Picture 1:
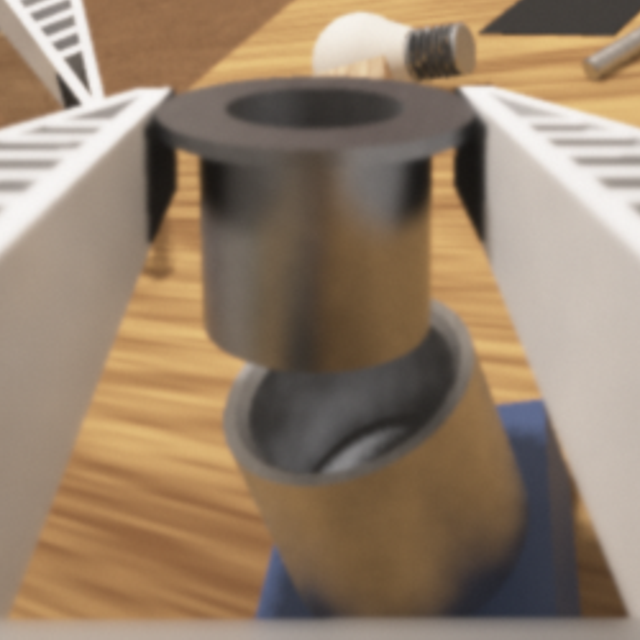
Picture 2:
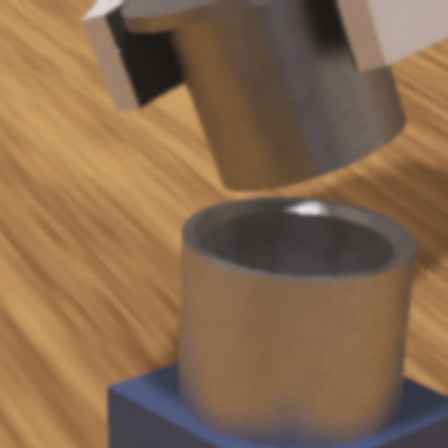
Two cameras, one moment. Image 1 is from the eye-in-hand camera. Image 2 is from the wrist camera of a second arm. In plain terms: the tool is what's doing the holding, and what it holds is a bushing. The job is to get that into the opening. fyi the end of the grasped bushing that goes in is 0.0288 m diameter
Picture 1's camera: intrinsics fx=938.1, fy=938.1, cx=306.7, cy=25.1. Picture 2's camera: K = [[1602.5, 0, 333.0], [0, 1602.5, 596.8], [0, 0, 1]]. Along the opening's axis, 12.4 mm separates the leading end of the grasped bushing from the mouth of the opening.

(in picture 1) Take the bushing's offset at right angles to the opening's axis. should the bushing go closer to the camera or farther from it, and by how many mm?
farther from the camera, 2.8 mm

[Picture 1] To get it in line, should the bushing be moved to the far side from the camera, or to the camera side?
To the far side from the camera, 2.8 mm.

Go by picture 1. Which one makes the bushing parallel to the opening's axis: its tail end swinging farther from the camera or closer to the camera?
Closer

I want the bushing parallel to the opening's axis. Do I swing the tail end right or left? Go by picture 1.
Left

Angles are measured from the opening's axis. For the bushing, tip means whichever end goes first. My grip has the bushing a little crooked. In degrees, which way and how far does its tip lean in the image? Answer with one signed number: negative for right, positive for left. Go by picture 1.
21°
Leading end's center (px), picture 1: (316, 315)
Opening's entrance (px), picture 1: (345, 377)
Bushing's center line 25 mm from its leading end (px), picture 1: (315, 123)
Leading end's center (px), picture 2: (313, 150)
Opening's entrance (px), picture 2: (299, 236)
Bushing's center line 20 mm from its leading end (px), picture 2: (268, 15)
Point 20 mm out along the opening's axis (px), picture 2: (307, 102)
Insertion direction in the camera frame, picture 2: [-0.07, 0.84, 0.54]
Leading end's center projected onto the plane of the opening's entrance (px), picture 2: (308, 231)
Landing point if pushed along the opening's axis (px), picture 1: (348, 391)
